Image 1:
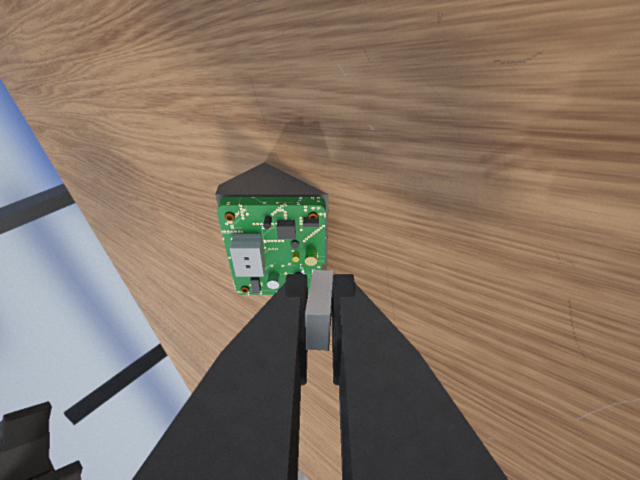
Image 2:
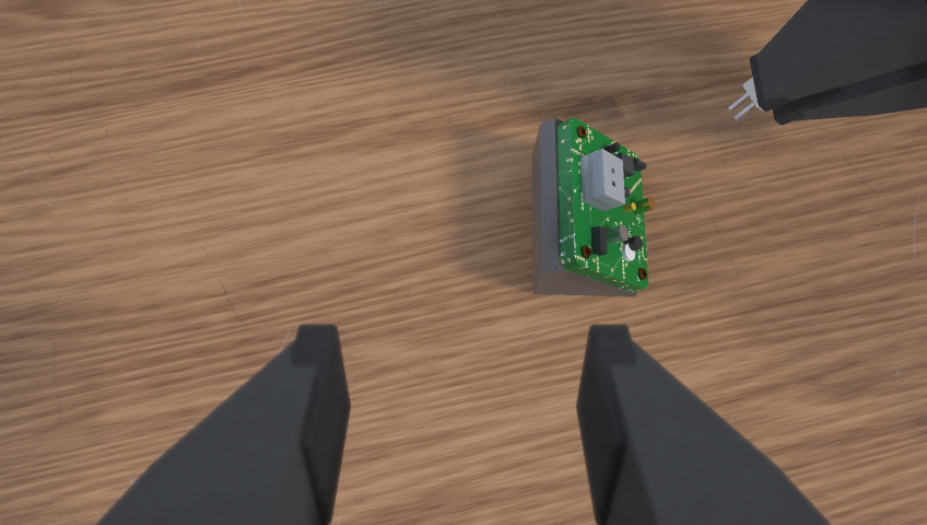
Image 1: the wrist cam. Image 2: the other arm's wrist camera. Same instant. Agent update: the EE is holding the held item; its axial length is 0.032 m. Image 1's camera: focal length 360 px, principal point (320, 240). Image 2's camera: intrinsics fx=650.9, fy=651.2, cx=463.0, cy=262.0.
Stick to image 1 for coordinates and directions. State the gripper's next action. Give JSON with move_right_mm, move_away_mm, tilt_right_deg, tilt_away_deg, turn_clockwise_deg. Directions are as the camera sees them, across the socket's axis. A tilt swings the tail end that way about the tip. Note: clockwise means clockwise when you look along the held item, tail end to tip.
{"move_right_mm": -29.4, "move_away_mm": 31.6, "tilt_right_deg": 6, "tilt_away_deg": 19, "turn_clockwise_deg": 0}
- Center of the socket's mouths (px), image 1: (247, 263)
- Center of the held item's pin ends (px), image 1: (324, 273)
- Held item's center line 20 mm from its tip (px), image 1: (320, 306)
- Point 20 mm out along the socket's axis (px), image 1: (239, 298)
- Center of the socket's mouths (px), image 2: (613, 176)
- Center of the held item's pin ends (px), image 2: (733, 114)
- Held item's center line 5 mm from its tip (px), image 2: (744, 105)
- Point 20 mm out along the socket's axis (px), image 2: (663, 158)
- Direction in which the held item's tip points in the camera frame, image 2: [-0.60, 0.53, 0.60]
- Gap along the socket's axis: 31.2 mm
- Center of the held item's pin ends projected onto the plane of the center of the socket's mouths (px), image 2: (659, 142)
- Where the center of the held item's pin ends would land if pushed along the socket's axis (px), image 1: (323, 215)
